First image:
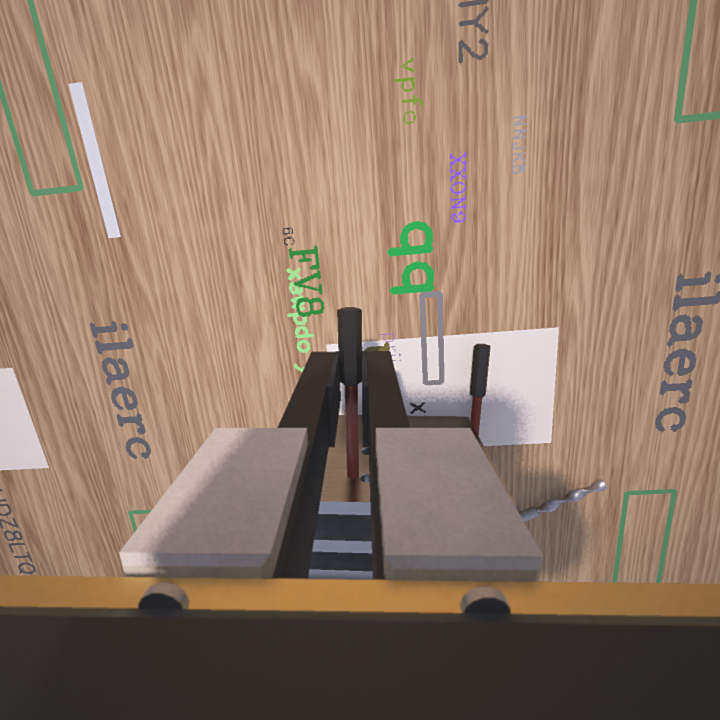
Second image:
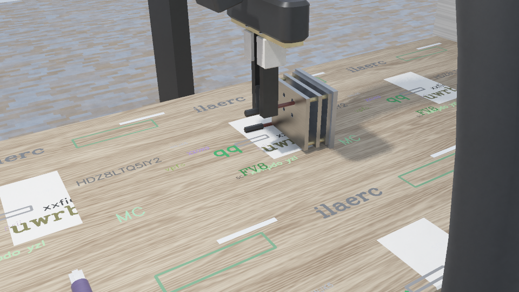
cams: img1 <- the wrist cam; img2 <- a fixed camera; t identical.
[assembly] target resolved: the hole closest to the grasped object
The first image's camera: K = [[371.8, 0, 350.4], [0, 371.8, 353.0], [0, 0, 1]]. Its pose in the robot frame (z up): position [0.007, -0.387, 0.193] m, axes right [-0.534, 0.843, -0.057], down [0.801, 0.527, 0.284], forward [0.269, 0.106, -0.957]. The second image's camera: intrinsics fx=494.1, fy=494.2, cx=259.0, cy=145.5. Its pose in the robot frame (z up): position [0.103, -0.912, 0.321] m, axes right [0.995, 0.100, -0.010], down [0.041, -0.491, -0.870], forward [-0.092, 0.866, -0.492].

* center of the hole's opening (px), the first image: (366, 477)
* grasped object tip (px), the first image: (353, 476)
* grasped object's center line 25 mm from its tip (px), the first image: (351, 420)
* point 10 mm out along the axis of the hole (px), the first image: (366, 456)
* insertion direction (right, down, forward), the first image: [0.02, 0.96, 0.28]
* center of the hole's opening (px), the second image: (292, 100)
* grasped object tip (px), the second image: (294, 102)
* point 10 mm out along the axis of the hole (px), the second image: (285, 102)
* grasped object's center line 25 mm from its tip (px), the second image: (277, 106)
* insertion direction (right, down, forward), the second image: [0.89, -0.24, 0.40]
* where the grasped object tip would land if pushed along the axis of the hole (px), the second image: (294, 102)
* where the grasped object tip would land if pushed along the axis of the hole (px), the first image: (353, 477)

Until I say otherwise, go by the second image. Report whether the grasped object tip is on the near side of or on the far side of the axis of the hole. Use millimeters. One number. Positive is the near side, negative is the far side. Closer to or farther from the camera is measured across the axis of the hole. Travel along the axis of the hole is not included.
+5

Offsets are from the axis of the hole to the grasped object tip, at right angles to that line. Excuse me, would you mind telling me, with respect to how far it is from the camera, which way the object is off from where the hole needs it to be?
Too near the camera
